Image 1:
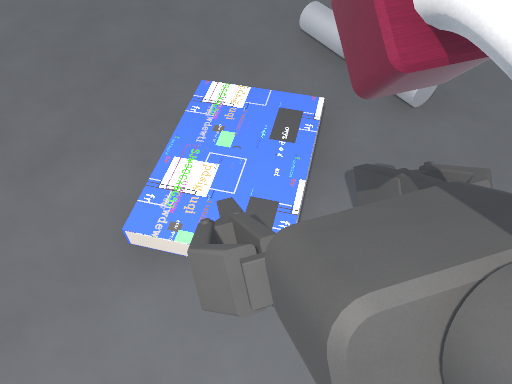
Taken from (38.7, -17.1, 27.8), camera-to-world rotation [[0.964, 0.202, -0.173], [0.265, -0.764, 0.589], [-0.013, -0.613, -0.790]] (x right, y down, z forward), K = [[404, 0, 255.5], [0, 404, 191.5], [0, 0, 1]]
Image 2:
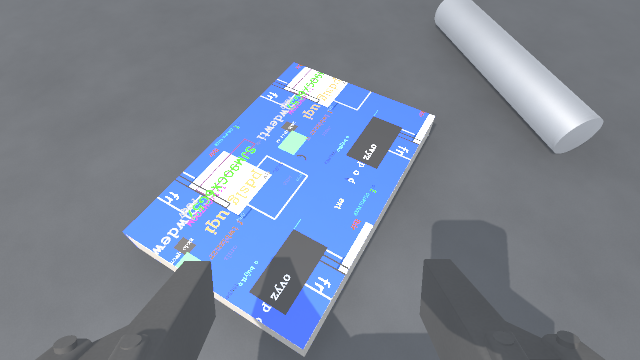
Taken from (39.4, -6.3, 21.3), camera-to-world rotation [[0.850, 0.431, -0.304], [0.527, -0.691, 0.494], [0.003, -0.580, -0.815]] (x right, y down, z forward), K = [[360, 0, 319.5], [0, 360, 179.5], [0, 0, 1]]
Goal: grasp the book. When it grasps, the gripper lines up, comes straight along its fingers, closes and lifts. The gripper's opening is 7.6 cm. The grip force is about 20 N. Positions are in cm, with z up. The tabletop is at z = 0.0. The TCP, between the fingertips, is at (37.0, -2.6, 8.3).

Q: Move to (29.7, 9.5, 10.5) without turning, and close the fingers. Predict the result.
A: The fingers miss it, and close on air.

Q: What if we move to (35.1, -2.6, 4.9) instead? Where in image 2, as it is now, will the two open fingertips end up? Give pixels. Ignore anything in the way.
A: (198, 292) and (364, 290)

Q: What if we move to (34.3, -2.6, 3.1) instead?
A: (196, 297) and (347, 295)

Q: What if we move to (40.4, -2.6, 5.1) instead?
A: (295, 359) and (481, 357)

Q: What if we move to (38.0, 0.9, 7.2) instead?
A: (291, 242) and (468, 241)

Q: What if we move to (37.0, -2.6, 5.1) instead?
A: (231, 314) and (404, 312)

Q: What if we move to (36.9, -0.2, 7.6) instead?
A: (252, 246) and (435, 244)

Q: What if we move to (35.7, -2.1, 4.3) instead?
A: (220, 294) and (380, 292)
